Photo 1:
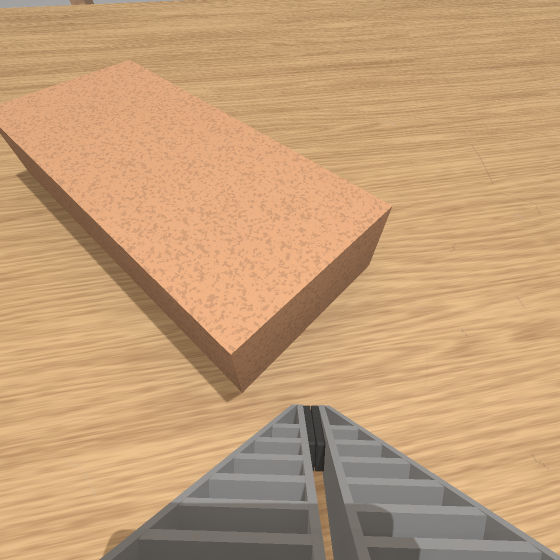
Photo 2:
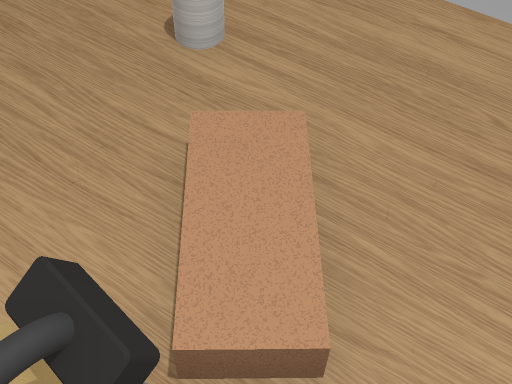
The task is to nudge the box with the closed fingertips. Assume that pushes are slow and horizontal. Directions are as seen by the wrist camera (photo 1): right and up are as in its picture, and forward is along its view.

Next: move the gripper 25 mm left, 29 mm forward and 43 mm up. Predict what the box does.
It slides along with almost no turn.
